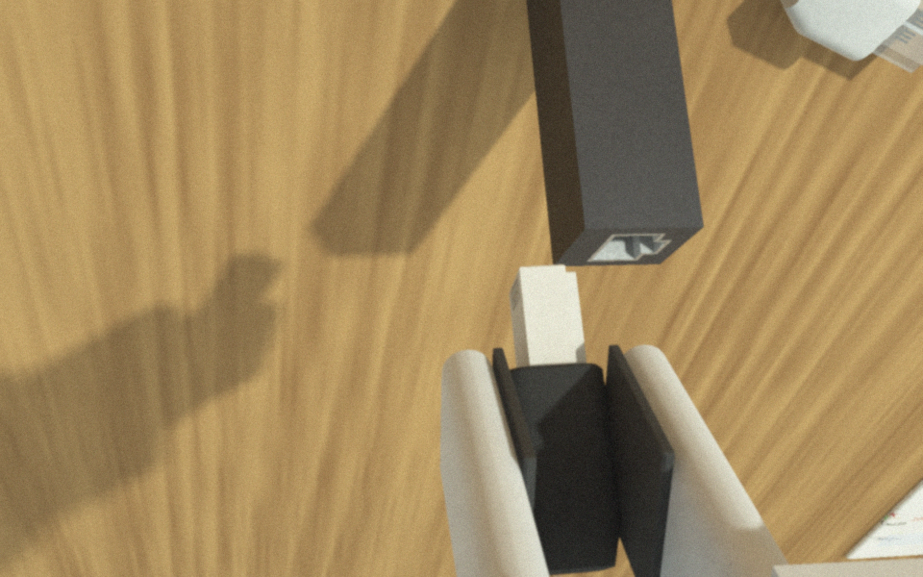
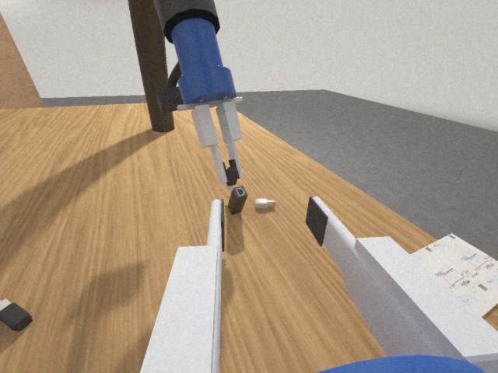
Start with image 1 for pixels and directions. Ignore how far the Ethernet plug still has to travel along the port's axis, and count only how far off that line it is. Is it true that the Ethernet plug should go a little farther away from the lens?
Yes

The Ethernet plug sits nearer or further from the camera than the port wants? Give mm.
Nearer, 11.7 mm.

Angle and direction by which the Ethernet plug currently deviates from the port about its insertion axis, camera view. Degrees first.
4° counterclockwise

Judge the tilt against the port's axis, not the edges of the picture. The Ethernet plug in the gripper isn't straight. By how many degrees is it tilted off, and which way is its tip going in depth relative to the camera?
3°, tip away from the camera

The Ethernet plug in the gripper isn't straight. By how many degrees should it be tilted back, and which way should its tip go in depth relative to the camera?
3°, tip toward the camera

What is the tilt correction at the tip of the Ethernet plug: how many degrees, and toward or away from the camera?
3° toward the camera

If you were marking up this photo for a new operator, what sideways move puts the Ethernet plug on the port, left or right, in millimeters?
Right, 14.0 mm

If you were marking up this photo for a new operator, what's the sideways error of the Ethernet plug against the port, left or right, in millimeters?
Left, 14.0 mm
